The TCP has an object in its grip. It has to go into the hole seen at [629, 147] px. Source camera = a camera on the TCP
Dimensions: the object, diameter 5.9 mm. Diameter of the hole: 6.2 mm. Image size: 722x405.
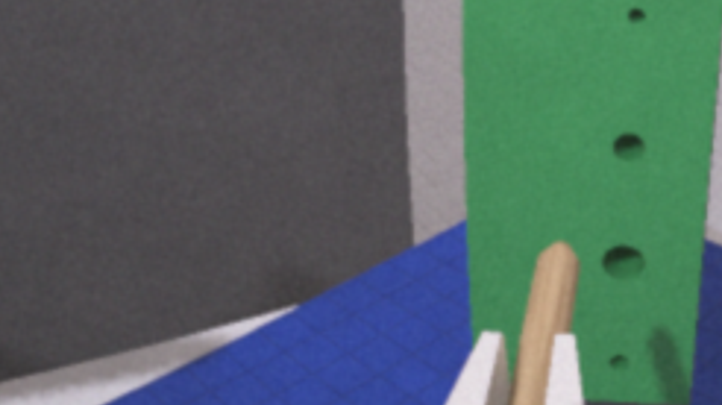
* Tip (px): [561, 250]
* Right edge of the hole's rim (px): [645, 149]
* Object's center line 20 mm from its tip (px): [544, 342]
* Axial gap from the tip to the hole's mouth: 50.3 mm
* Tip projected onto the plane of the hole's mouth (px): [587, 103]
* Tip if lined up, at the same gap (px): [617, 302]
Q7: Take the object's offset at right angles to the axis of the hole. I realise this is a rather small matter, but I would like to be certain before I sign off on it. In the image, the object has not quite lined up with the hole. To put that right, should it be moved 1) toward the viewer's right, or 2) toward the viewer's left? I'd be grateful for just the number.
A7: 1
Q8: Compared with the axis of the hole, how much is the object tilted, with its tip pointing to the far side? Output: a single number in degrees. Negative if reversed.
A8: -3.1
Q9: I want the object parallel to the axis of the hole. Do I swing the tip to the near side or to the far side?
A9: Far side
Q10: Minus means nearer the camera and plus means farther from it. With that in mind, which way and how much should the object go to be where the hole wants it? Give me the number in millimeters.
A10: +8.0 mm
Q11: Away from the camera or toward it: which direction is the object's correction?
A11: Away from the camera.
